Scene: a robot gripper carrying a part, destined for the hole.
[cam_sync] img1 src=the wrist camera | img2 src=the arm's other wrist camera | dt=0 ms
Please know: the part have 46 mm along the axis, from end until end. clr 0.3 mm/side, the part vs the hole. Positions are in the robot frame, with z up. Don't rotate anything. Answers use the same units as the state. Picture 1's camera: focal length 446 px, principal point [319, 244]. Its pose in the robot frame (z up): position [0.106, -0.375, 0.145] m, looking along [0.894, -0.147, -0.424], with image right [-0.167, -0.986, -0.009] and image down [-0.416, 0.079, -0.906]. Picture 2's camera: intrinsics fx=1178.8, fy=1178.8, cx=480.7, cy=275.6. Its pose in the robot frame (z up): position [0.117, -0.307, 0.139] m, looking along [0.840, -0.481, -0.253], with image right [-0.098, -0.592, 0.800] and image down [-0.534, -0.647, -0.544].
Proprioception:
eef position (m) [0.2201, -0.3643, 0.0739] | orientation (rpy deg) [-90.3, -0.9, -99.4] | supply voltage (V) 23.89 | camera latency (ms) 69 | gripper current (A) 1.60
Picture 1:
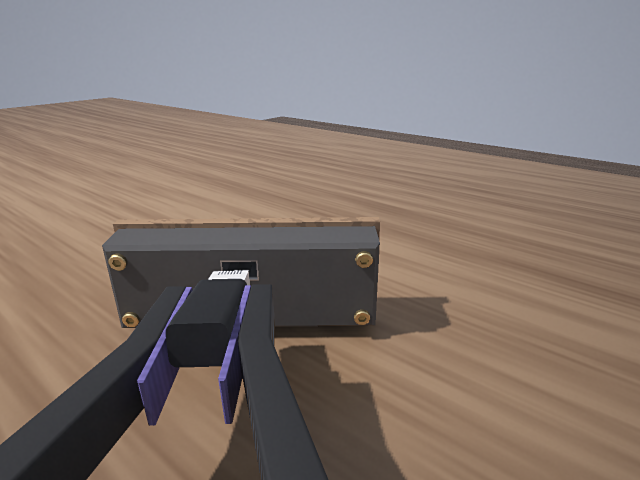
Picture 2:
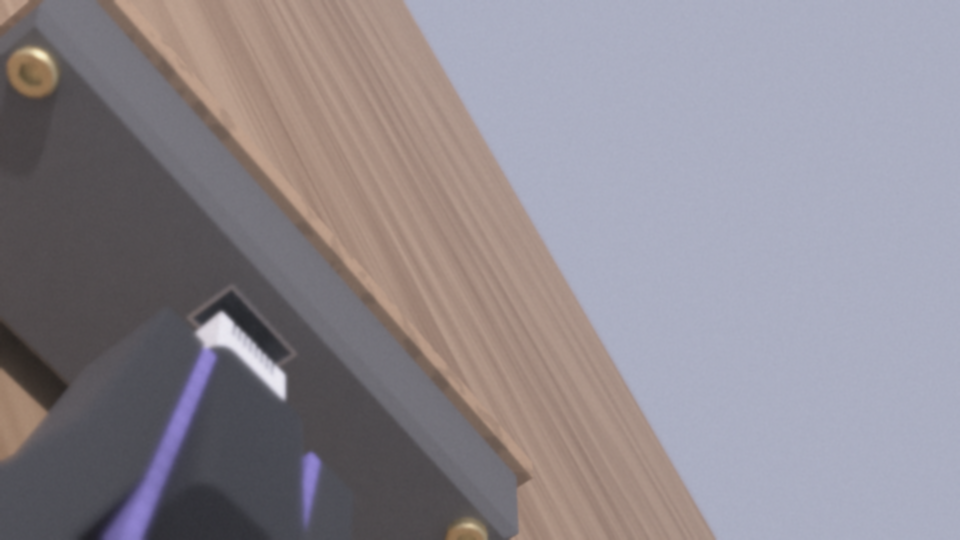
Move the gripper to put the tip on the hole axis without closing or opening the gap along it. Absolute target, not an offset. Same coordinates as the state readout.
[0.2199, -0.3652, 0.0722]
